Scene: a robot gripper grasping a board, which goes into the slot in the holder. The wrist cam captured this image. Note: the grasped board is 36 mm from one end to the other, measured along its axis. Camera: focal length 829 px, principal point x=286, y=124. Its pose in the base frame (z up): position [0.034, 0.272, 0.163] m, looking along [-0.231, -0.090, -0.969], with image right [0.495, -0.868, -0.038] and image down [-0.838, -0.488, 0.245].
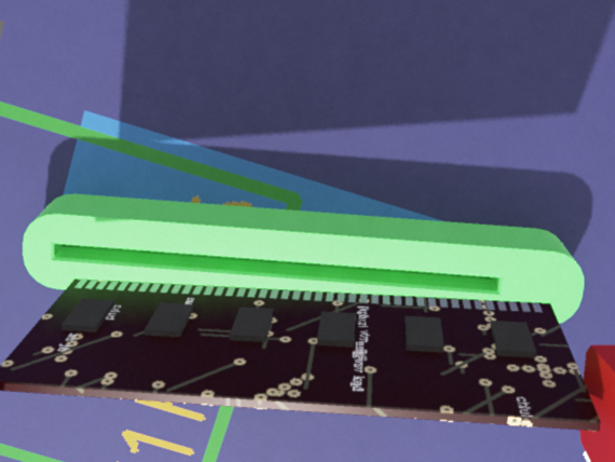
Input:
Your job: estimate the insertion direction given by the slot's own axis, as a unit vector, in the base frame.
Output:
[0.00, 0.00, -1.00]
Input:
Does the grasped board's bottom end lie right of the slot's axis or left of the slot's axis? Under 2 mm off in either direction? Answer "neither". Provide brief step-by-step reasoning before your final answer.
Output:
Leading end at x=305, y=293, slot at x=275, y=268
Gap along the axis ≈ 12.4 mm
Pushed straight in, it lands at x=306, y=265
Its miss has a component of 30.7 px right
Scale that way ≈ 5.09 px/mm
Offset = 30.7 / 5.09 = 6.0 mm
=> Right
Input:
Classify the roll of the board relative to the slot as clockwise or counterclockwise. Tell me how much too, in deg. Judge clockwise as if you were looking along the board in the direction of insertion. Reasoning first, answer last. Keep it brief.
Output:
Across its leading end, its midline runs from x=85, y=282 to x=538, y=306
Matched to the slot, that would run from x=85, y=269 to x=536, y=319
So it's rolled about 4° counterclockwise
=> Counterclockwise, 4 degrees
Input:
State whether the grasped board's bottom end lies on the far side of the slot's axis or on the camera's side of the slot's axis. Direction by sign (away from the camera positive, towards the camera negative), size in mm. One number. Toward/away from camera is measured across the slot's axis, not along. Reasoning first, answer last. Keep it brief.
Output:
Leading end at x=305, y=293, slot at x=275, y=268
Gap along the axis ≈ 12.4 mm
Pushed straight in, it lands at x=306, y=265
Its miss has a component of 4.8 px towards the camera
Scale that way ≈ 4.71 px/mm
Offset = 4.8 / 4.71 = 1.0 mm
=> -1.0
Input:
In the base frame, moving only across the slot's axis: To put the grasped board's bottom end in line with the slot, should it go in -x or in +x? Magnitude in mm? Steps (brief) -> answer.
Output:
Move right ≈ -6.0 mm, along [0.43, -0.90, 0.00]
Move away from the camera ≈ 1.0 mm, along [-0.90, -0.43, 0.00]
x: -6.0 × 0.43 + 1.0 × -0.9 = -3.5 mm
=> -x, 3.5 mm
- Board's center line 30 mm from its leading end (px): x=285, y=384
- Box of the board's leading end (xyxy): [85, 278, 538, 310]
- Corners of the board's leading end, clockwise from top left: x=85, y=278, x=538, y=301, x=537, y=310, x=86, y=286
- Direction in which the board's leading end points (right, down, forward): [0.12, -0.24, 0.96]
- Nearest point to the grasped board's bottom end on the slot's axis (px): x=271, y=296
